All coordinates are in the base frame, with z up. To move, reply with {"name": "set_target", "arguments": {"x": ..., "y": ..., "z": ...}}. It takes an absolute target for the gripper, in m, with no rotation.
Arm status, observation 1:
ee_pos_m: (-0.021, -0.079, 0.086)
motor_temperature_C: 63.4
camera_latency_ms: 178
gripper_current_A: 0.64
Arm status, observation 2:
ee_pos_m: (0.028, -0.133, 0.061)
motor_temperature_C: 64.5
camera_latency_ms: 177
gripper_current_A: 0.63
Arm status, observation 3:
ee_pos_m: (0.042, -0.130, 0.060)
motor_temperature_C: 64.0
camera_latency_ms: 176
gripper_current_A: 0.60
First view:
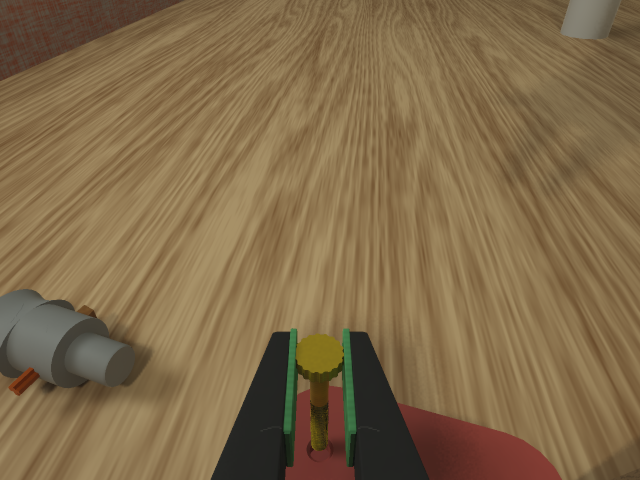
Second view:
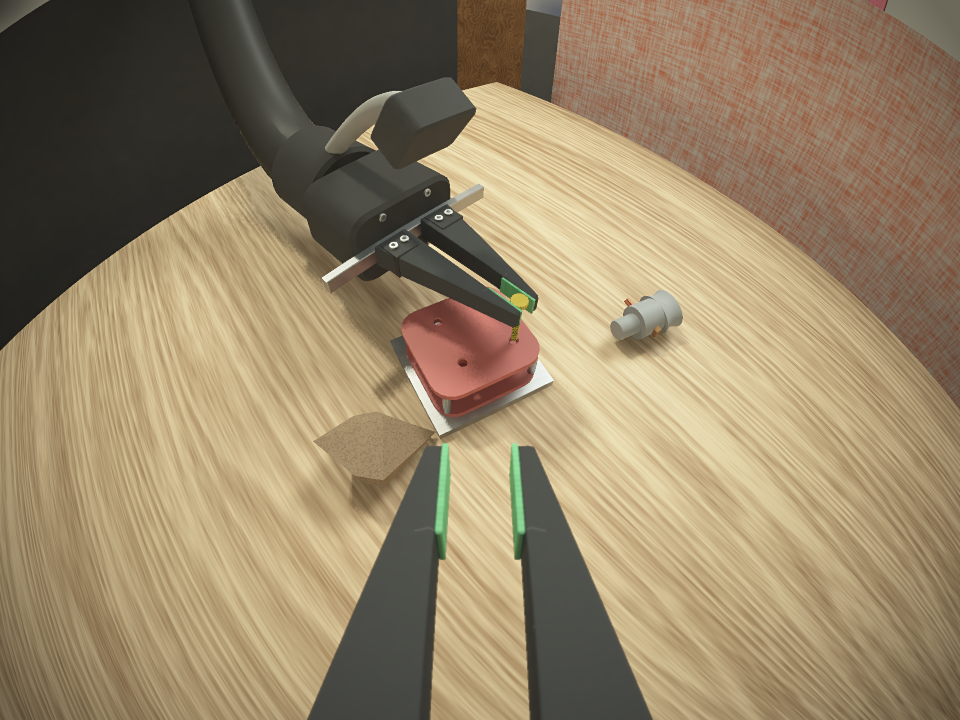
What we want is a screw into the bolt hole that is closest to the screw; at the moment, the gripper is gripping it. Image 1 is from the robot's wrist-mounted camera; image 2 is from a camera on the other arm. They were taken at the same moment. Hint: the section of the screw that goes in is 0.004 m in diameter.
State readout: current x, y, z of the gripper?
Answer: (0.042, -0.130, 0.060)

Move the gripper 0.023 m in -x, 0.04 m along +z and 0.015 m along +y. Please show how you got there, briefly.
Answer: Now at (0.042, -0.130, 0.060)
Move by (-0.023, 0.015, 0.040)
x: 0.042 - 0.023 = 0.019
y: -0.130 + 0.015 = -0.115
z: 0.060 + 0.040 = 0.100
Answer: {"name": "set_target", "arguments": {"x": 0.019, "y": -0.115, "z": 0.100}}

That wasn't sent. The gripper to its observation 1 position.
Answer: {"name": "set_target", "arguments": {"x": -0.021, "y": -0.079, "z": 0.086}}

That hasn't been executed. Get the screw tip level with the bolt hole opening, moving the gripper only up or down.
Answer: {"name": "set_target", "arguments": {"x": 0.042, "y": -0.130, "z": 0.058}}
